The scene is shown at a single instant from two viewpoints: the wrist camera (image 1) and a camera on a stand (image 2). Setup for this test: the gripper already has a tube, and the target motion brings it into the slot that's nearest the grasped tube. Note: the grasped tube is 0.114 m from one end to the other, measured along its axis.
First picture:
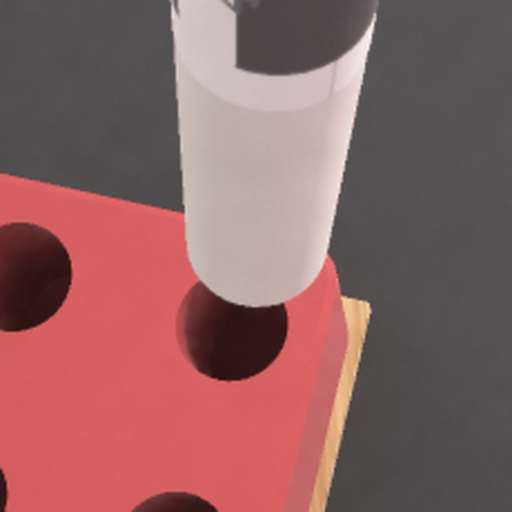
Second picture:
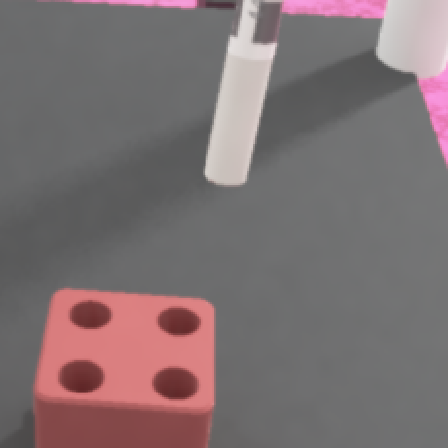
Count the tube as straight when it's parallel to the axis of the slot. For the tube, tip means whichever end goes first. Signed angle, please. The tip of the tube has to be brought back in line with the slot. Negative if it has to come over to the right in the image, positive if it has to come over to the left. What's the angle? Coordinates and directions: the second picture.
-4°
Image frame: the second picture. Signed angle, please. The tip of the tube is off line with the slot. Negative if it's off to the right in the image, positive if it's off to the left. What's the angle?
4°
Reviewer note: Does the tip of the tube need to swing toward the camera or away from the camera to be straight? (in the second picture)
The tip needs to swing 10° away from the camera.
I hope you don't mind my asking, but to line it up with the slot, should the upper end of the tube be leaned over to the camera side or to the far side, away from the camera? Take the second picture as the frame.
Camera side
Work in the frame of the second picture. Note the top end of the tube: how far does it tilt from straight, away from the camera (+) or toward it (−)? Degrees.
10°
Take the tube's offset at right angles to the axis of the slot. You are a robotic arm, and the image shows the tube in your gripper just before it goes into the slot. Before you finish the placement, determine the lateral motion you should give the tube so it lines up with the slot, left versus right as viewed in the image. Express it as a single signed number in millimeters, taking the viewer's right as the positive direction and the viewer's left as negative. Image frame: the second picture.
-14 mm
